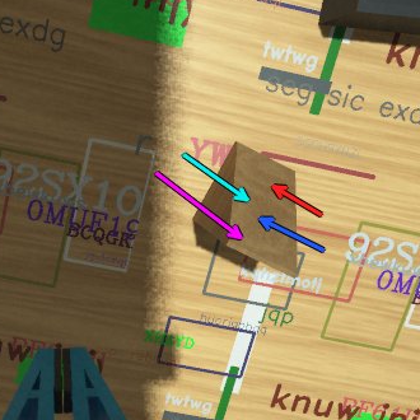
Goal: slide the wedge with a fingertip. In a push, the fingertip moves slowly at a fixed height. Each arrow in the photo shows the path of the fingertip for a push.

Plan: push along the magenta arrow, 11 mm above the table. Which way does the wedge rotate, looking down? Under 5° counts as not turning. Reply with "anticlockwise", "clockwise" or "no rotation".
anticlockwise
